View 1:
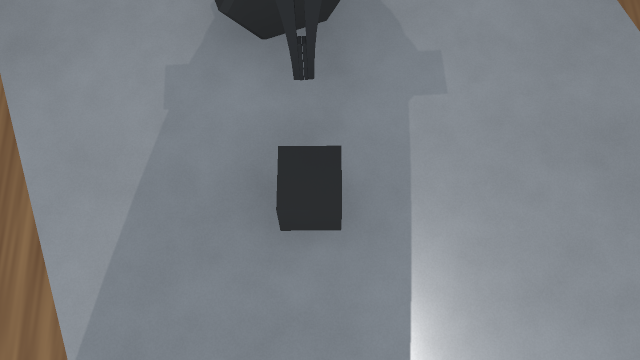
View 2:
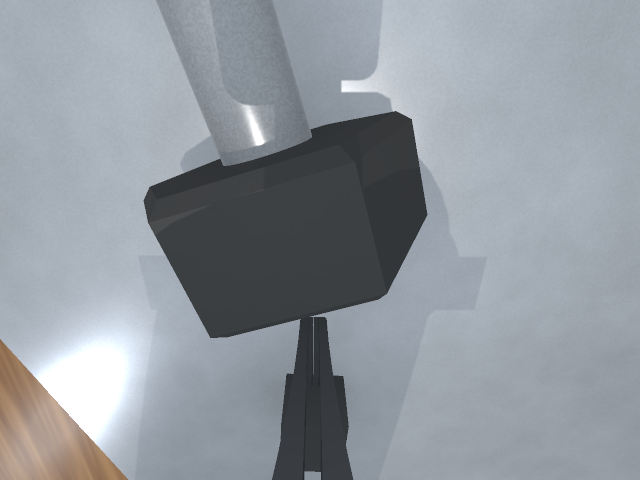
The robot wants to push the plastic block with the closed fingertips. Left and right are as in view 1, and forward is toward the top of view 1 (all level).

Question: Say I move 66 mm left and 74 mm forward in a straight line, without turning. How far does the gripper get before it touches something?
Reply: About 33 mm
